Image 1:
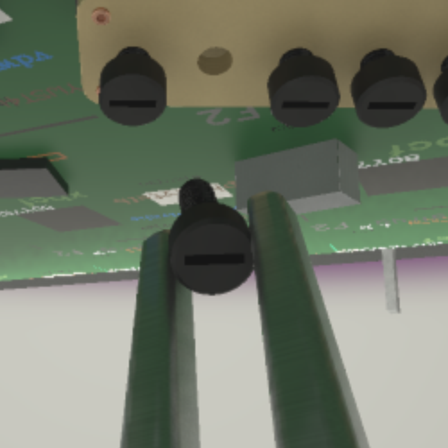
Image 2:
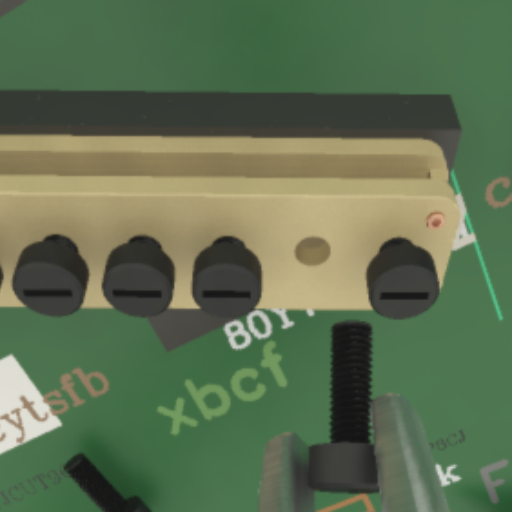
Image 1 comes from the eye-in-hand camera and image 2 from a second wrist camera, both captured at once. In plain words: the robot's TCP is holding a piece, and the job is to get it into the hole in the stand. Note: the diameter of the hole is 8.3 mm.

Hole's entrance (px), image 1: (215, 61)
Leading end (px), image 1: (195, 194)
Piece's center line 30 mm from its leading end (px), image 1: (213, 257)
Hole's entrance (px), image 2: (312, 251)
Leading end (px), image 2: (351, 326)
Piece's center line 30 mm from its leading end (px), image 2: (349, 485)
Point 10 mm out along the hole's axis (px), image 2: (314, 280)
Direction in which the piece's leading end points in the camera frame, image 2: [0.03, -0.99, 0.15]
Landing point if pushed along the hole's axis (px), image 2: (340, 218)
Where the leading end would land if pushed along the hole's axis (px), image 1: (189, 90)

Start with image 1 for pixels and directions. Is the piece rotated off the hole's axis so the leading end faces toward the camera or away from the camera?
Away

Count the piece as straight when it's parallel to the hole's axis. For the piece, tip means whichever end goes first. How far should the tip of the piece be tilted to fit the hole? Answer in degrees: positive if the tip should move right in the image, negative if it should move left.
+6°

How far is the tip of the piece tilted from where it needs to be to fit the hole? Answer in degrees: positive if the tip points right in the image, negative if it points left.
-6°

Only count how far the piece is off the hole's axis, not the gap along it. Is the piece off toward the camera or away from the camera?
away from the camera

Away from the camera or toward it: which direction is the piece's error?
Away from the camera.

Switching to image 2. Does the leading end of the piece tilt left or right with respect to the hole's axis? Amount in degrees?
Right, 6°

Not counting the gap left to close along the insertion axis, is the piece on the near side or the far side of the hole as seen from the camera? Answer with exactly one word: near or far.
near

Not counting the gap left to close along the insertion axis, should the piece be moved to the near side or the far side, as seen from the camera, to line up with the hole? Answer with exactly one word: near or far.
far
